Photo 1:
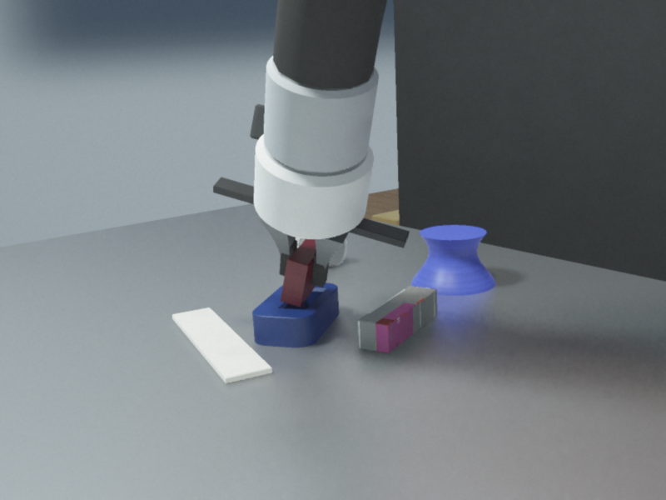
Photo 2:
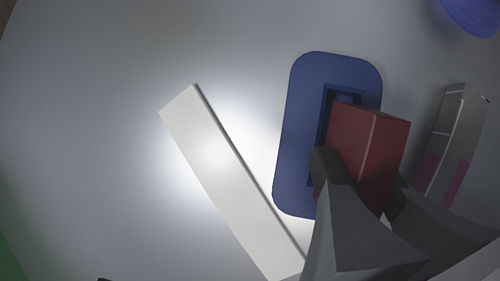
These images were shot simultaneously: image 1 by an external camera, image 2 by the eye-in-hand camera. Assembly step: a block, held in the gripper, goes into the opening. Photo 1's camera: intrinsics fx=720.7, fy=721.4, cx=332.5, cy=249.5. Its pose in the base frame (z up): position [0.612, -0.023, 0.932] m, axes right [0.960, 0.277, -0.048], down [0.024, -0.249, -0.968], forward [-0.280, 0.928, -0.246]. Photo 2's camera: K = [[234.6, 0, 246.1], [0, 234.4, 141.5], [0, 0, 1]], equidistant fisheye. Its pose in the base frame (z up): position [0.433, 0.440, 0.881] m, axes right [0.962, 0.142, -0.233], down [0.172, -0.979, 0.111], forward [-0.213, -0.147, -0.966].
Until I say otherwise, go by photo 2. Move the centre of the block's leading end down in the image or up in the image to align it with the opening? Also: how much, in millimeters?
Up, 4.7 mm
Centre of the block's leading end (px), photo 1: (300,291)
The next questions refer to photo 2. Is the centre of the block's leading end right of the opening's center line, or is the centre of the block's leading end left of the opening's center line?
Left
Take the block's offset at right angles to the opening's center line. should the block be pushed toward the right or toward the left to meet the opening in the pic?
toward the right
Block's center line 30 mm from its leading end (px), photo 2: (372,182)
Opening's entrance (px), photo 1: (303,297)
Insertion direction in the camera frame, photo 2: [0.23, -0.11, 0.97]
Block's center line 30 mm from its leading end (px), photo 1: (307,253)
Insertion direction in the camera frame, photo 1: [0.05, 0.97, 0.25]
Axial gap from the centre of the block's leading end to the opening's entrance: 6.3 mm
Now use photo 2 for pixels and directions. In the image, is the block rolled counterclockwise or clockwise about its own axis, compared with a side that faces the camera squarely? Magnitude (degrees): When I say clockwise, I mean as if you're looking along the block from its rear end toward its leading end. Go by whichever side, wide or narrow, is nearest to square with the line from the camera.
Counterclockwise, 30 degrees
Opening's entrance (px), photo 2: (338,139)
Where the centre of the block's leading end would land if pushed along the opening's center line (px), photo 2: (336,149)
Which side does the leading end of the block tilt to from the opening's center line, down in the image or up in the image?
Up
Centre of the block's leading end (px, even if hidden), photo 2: (338,151)
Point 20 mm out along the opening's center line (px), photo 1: (301,270)
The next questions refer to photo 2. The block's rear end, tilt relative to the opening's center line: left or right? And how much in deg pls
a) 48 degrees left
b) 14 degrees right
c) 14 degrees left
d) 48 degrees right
b
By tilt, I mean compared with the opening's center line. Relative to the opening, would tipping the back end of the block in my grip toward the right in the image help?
No
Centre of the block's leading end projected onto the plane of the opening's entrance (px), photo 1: (300,300)
